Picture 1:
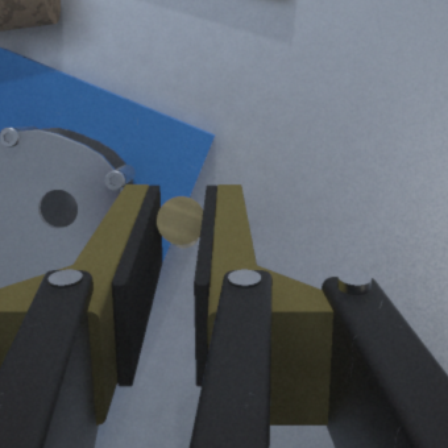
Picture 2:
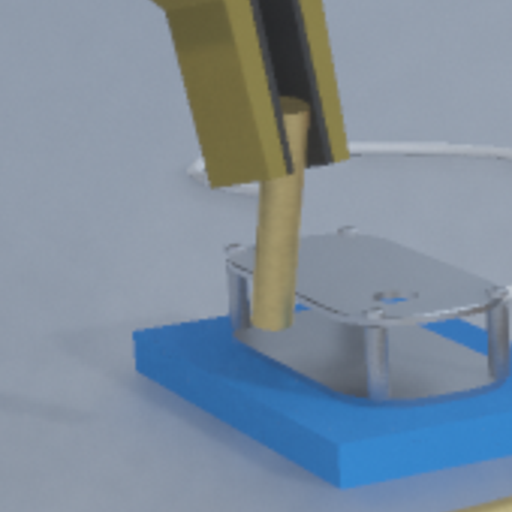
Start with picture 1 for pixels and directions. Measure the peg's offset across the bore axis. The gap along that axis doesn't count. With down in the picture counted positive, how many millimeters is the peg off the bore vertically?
6 mm
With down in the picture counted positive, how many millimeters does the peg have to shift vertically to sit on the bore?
-6 mm
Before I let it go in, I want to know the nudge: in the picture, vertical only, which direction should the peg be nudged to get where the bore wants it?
Up
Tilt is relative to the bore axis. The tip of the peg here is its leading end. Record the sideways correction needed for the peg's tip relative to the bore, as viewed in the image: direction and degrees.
Right, 4°
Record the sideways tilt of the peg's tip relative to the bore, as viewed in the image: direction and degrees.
Left, 4°
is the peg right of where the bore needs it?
yes
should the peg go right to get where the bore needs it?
no
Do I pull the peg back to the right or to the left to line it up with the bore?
left
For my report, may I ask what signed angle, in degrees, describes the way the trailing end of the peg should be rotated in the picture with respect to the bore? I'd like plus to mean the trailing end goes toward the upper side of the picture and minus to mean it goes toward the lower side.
-13°
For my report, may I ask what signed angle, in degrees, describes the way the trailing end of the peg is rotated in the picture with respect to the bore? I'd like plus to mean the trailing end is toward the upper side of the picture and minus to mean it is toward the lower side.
+13°
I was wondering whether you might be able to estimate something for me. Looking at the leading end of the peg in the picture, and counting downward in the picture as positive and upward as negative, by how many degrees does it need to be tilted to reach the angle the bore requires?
-13°
